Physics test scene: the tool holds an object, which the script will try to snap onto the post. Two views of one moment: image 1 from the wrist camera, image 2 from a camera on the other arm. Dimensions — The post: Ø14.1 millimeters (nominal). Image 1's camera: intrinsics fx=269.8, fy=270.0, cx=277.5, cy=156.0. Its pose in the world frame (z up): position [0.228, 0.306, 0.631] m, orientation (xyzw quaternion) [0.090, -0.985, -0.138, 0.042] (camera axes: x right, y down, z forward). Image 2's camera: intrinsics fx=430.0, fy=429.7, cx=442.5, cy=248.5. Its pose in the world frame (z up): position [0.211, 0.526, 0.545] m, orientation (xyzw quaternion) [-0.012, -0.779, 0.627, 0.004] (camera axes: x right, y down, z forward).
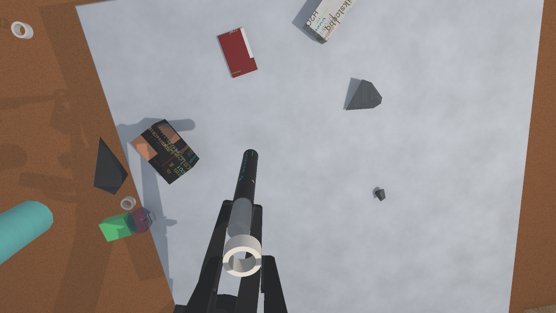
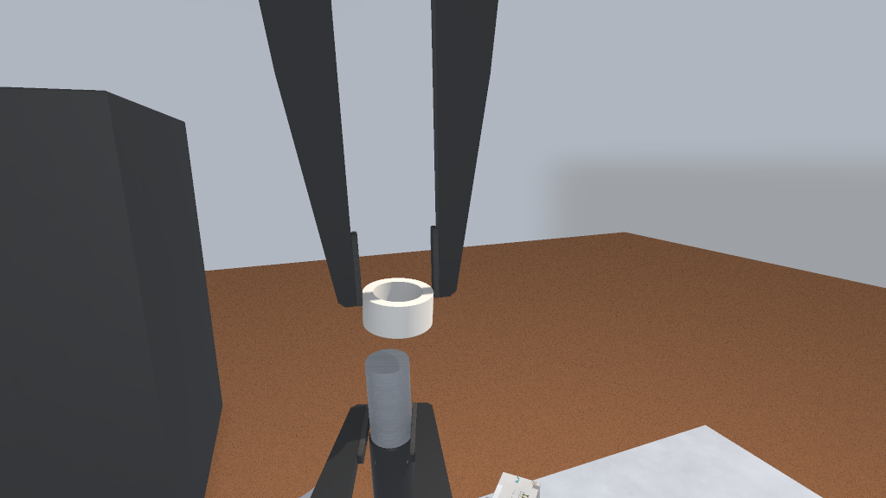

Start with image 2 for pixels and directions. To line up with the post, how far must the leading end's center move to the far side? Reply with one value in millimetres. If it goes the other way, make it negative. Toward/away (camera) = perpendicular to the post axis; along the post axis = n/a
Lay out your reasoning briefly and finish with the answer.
Image 2: leading end at (397, 321), post at (387, 360)
Image 1: leading end at (242, 248), post at (238, 231)
Let g be the gap along the axis, d the offset away from image 2's camera, and s the offset to the right in image 2
s ≈ 4.0 mm
In image 2 it looks 11.3 mm out along the axis: 0.84 g + 0.54 d - 0.01 s = 11.3
In image 1 it looks 9.5 mm out along the axis: 0.61 g - 0.78 d - 0.08 s = 9.5
Solving: g = 14.4 mm, d = -1.4 mm
Final answer: 1.4

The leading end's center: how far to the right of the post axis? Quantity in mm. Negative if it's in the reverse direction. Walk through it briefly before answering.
Leading end at (397, 321), post at (387, 360)
Gap along the axis ≈ 14.3 mm
Pushed straight on, it lands at (400, 361)
Its miss has a component of 12.8 px right
Scale that way ≈ 3.16 px/mm
Offset = 12.8 / 3.16 = 4.1 mm
Final answer: 4.1

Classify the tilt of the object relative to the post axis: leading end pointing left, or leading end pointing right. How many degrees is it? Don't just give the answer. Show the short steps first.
Leading end at (397, 321)
10 mm back along its center line: (398, 291)
If it were straight, that would be at (396, 291)
The difference has a component of 1.9 px right
At about 3.35 px/mm, that's 1.9 / 3.35 = 0.6 mm
Its tail end leans asin(0.6 / 10) = 3° that way, so its leading end points left
Final answer: 3 deg left
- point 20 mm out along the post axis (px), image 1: (234, 253)
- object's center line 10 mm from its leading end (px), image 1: (242, 261)
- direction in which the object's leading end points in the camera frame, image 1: [-0.09, -0.38, 0.92]
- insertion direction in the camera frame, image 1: [-0.03, -0.38, 0.93]
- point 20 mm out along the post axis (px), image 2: (383, 304)
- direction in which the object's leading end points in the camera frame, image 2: [-0.04, 0.95, 0.31]
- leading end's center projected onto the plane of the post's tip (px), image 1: (244, 233)

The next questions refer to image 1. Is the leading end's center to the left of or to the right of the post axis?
right

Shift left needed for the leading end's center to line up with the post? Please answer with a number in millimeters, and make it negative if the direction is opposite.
4.1
